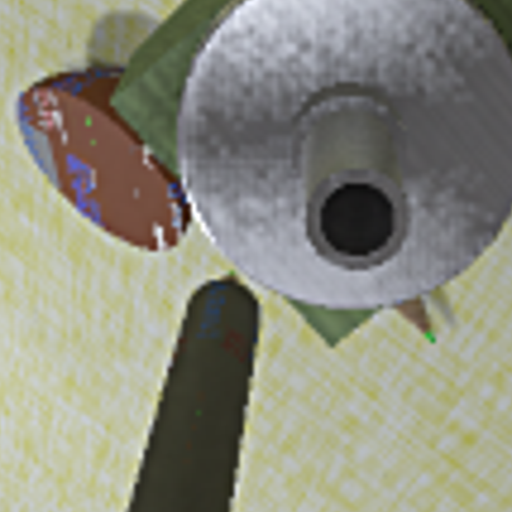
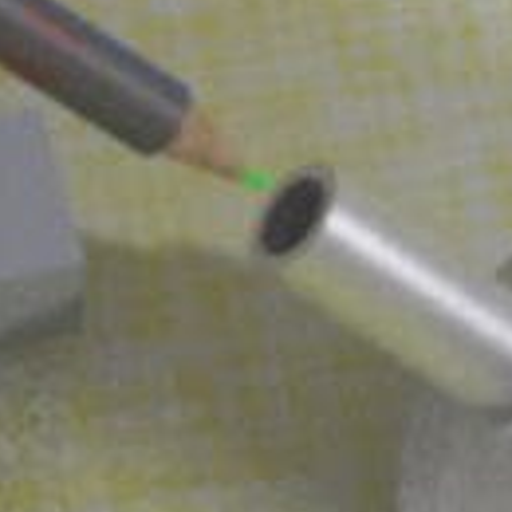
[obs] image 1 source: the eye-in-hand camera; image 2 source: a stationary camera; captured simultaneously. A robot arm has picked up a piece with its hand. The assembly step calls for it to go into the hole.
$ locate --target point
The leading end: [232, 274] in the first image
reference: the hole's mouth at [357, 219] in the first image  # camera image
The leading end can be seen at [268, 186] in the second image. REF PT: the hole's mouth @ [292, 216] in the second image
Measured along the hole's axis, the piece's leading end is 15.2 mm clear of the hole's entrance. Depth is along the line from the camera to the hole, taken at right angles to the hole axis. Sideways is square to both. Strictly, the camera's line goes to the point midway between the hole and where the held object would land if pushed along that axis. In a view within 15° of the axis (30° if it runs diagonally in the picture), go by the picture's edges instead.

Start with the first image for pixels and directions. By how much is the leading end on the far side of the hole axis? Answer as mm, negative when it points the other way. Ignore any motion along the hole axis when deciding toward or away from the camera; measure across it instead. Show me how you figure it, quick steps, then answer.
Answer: The first image: leading end at [232, 274], hole at [357, 219]
The second image: leading end at [268, 186], hole at [292, 216]
Let g be the gap along the axis, d the offset away from the first image's camera, and s the offset to the right in the first image
s ≈ -17.1 mm
In the first image it looks 5.1 mm out along the axis: 0.29 g + 0.95 d + 0.12 s = 5.1
In the second image it looks 4.1 mm out along the axis: 0.86 g - 0.05 d + 0.51 s = 4.1
Solving: g = 15.1 mm, d = 2.9 mm
Answer: +2.9

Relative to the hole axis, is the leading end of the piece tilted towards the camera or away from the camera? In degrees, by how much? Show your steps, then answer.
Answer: Leading end at [232, 274]
50 mm back along its center line: [199, 421]
If it were straight, that would be at [215, 427]
The difference has a component of 6.5 px towards the camera
At about 8.95 px/mm, that's 6.5 / 8.95 = 0.7 mm
Its rear end leans asin(0.7 / 50) = 1° that way, so its leading end points away from the camera
Answer: away, 1 degree

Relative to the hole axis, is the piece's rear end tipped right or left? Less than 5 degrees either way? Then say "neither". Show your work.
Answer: Leading end at [232, 274]
50 mm back along its center line: [199, 421]
If it were straight, that would be at [215, 427]
The difference has a component of 15.9 px left
At about 9.63 px/mm, that's 15.9 / 9.63 = 1.7 mm
Its rear end leans asin(1.7 / 50) = 2° that way, so its leading end points right
Answer: neither
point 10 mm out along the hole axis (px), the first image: [360, 240]
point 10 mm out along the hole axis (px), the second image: [231, 176]
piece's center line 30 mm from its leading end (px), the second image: [71, 61]
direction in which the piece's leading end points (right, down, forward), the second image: [0.73, 0.43, 0.54]
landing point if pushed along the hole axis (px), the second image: [363, 250]
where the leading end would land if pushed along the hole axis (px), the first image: [236, 240]

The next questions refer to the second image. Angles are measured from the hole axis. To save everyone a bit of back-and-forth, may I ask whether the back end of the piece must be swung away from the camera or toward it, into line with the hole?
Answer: Away

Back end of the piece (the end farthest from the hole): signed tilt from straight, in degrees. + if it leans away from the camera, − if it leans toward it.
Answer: -2°
